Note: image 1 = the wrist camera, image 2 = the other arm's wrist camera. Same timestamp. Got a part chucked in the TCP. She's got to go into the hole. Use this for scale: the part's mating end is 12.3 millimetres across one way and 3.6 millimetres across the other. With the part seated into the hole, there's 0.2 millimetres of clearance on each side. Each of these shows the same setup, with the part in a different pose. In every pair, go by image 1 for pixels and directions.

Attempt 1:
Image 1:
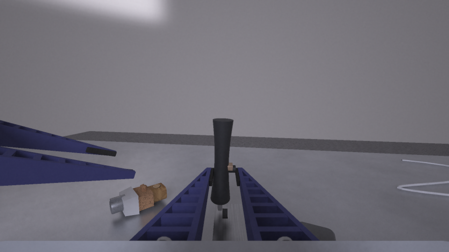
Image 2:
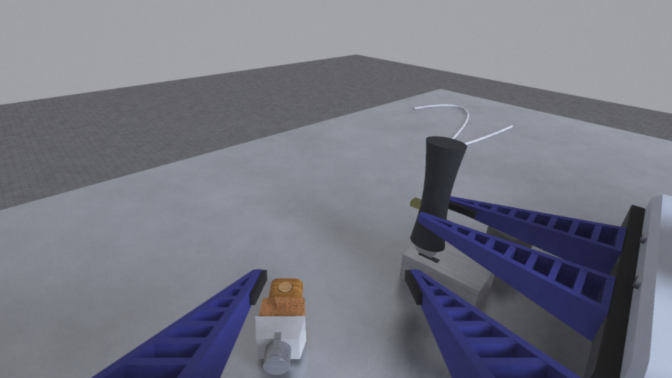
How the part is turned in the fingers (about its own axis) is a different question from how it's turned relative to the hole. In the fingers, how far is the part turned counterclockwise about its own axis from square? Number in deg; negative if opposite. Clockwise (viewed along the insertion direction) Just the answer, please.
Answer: 0.0
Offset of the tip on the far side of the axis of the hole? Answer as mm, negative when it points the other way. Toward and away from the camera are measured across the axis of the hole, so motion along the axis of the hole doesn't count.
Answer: +1
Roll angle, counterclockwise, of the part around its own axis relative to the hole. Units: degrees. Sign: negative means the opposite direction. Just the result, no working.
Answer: 0.0
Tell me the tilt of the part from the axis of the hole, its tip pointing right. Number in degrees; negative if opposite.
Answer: -1.7
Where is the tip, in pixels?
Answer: (219, 207)
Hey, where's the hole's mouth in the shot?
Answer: (224, 213)
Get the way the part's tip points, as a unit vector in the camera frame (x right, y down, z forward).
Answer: [-0.04, 0.99, 0.15]

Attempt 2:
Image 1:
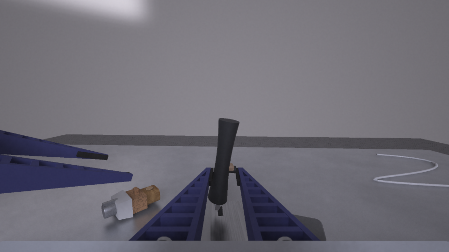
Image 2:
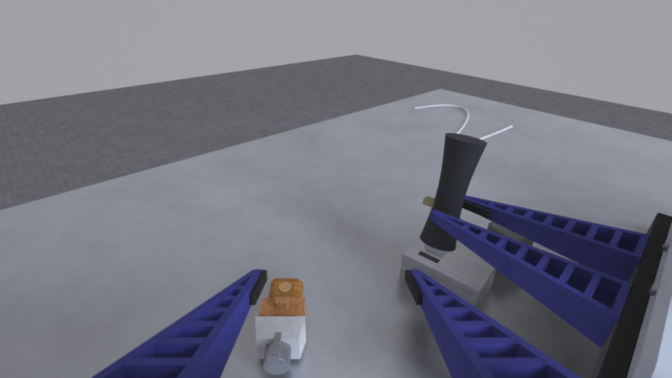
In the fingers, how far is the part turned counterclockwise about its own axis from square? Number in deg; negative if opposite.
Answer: +8.9
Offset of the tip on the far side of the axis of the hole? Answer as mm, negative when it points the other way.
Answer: -4
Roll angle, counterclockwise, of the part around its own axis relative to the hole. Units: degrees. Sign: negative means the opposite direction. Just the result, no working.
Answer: +4.2
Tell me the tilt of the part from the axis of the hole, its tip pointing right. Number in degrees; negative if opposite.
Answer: -8.2
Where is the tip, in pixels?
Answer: (216, 206)
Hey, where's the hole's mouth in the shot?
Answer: (220, 211)
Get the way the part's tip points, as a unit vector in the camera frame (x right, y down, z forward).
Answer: [-0.14, 0.98, 0.15]

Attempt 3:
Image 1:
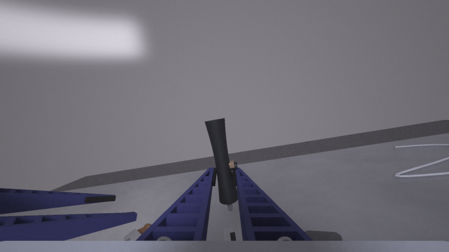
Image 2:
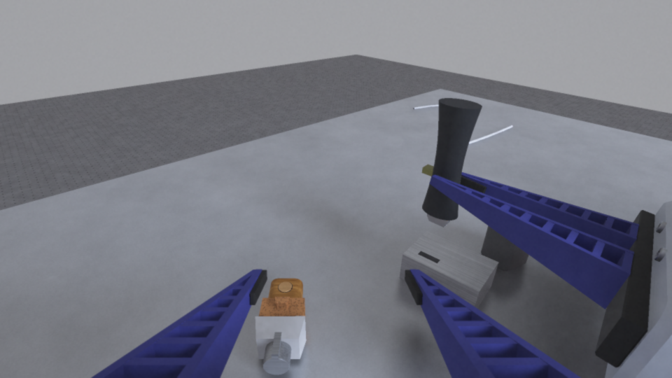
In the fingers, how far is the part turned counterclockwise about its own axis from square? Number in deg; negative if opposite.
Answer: -0.5
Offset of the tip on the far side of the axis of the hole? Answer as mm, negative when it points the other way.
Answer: 0
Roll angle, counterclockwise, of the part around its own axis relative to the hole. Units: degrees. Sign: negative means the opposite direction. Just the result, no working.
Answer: -3.1
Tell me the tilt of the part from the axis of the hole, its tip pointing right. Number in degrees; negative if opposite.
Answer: 0.0
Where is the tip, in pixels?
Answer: (230, 208)
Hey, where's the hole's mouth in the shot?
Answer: (233, 237)
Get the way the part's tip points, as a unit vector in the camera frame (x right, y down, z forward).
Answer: [0.18, 0.98, 0.05]
